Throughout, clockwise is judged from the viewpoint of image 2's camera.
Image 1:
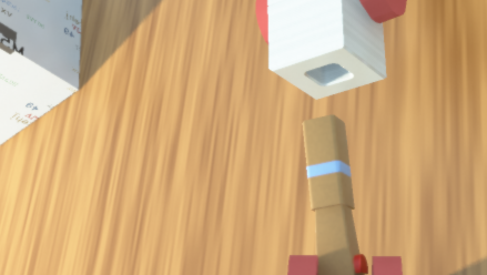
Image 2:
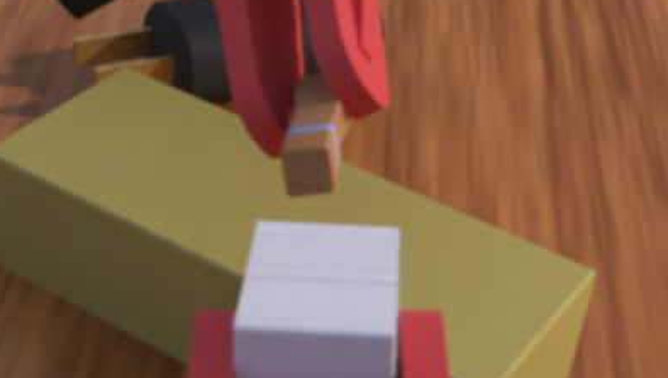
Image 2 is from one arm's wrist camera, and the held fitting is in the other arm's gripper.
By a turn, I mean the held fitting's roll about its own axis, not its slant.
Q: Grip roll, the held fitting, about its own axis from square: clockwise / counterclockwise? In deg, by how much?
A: clockwise, 20°
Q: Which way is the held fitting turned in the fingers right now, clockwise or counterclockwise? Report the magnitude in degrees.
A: clockwise, 20°
